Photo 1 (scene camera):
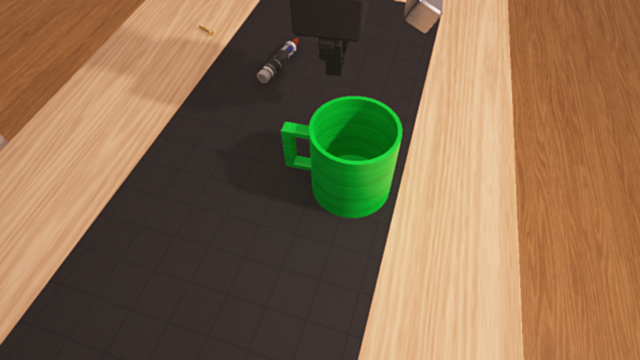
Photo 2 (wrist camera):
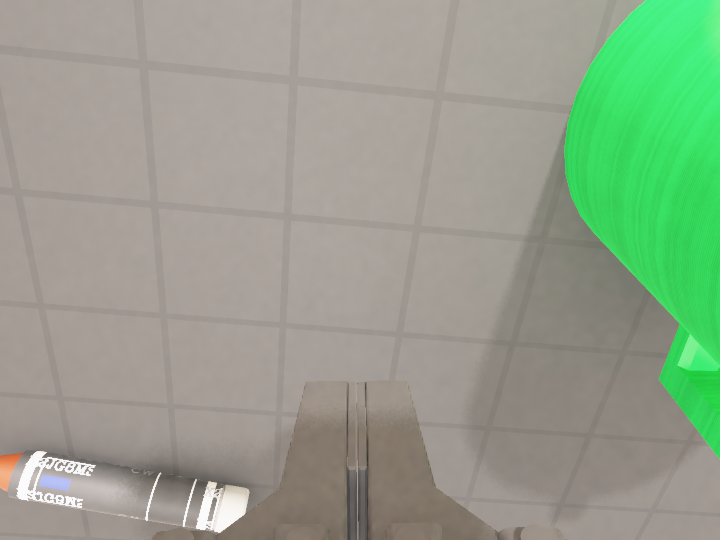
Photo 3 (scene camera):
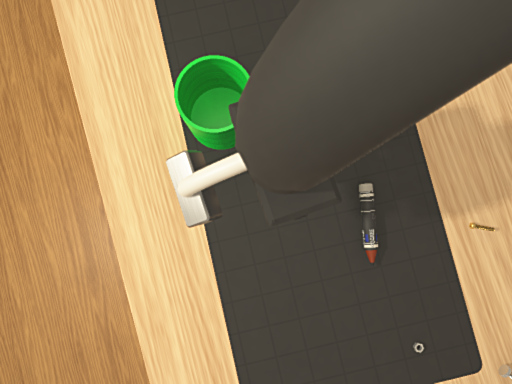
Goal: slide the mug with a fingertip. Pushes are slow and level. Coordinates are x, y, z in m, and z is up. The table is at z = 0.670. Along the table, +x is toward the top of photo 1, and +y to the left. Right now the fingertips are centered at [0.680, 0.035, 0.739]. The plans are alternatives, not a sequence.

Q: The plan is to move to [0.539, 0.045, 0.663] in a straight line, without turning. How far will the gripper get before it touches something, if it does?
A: About 0.040 m

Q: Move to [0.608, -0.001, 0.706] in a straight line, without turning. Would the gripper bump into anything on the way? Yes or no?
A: Yes

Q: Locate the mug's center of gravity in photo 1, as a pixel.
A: [346, 162]
